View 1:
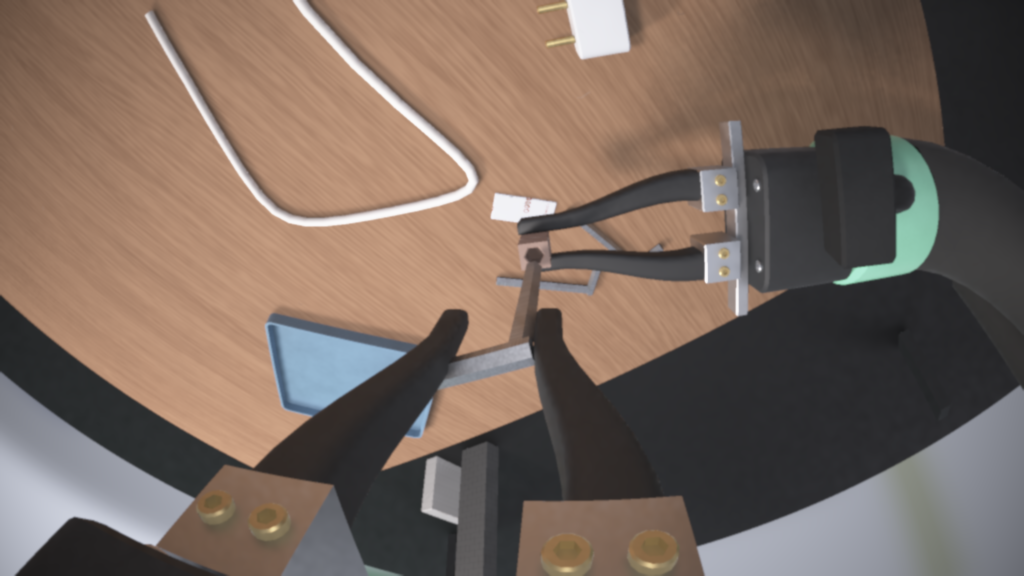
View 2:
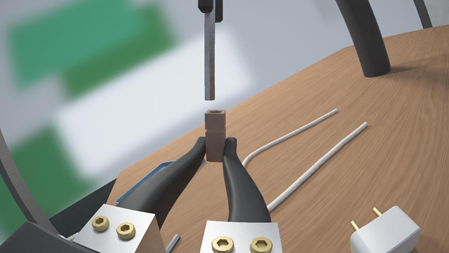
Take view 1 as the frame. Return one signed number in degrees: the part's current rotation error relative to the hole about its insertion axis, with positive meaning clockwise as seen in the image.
-10.3

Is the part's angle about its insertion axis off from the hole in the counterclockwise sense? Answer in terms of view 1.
Yes.

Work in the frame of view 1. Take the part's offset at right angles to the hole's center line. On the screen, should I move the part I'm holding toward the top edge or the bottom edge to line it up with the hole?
top

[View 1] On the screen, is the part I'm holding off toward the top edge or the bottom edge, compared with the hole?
bottom
